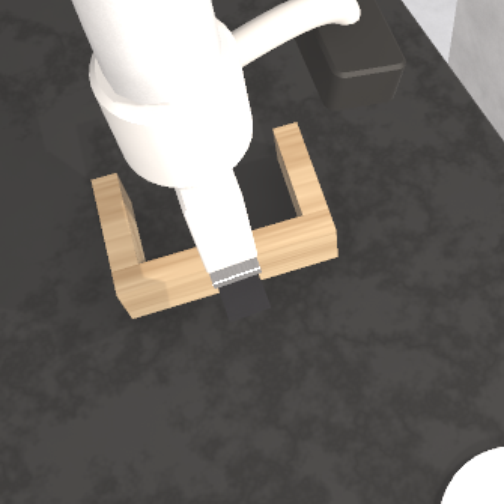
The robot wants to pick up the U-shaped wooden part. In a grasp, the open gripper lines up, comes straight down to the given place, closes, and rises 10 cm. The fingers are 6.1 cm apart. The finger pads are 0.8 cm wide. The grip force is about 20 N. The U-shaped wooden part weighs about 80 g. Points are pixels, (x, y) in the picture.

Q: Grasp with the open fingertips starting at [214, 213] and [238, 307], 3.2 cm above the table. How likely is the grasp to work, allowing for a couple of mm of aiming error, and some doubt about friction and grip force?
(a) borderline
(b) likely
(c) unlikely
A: a
